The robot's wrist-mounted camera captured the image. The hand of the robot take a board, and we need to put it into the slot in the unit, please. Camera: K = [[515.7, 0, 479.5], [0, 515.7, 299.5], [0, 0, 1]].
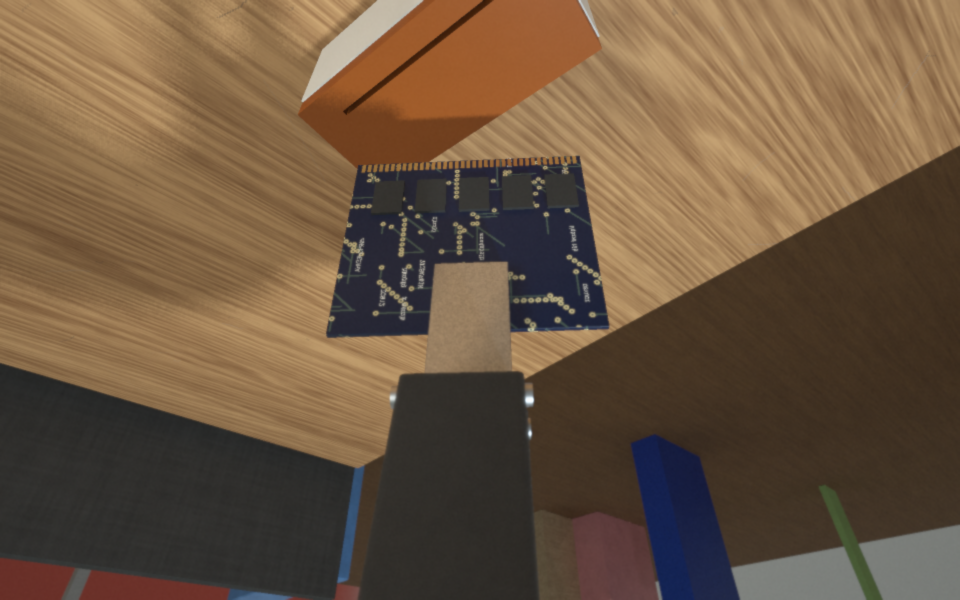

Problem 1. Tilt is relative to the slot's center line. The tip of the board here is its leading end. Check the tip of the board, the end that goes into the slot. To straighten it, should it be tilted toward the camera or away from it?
Away from it

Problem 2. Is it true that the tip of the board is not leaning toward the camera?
No

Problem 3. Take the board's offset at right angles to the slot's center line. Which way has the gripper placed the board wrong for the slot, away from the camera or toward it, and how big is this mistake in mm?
Away from the camera, 16.4 mm.

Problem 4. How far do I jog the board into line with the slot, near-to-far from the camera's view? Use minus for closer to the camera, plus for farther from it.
-16.4 mm

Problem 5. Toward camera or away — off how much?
16.4 mm away from the camera.

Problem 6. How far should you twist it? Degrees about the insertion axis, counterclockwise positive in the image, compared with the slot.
+33

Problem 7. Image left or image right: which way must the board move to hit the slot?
Image left

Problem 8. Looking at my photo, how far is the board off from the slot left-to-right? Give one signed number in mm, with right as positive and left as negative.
+20.7 mm

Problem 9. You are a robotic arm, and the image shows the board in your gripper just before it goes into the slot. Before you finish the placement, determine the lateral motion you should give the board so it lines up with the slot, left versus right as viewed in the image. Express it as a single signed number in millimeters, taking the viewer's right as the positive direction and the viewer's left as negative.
-20.7 mm
